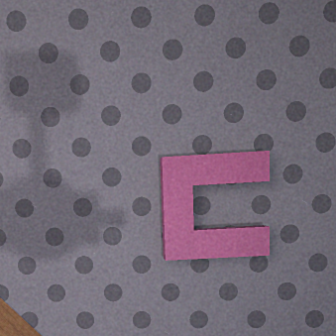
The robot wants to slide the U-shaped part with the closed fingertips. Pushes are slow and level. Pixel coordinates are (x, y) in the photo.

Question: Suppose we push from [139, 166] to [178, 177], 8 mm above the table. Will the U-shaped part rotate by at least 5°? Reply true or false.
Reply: true

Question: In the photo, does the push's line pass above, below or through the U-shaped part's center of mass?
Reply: Above it

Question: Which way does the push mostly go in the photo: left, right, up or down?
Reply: right
